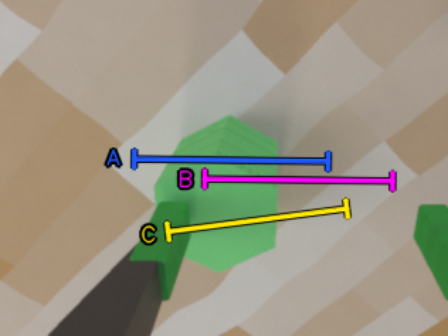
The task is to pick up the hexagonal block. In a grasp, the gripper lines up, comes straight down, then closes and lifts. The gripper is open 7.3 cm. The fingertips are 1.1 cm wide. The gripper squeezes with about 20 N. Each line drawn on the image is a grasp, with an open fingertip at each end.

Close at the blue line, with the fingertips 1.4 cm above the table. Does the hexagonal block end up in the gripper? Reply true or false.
true
